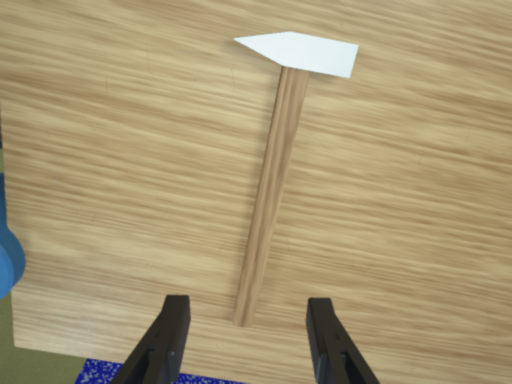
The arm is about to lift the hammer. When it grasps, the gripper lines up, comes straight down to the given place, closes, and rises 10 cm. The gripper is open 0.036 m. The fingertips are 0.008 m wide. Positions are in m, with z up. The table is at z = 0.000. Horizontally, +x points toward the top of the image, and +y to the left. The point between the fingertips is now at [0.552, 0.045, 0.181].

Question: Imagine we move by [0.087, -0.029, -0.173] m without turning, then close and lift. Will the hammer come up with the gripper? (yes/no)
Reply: no

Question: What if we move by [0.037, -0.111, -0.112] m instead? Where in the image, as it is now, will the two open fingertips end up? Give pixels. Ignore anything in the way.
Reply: [420, 111] and [485, 113]

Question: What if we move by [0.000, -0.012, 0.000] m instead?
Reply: [229, 307] and [345, 309]

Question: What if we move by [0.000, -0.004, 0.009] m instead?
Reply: [200, 329] and [324, 331]

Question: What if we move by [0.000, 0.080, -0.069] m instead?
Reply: [47, 207] and [122, 208]
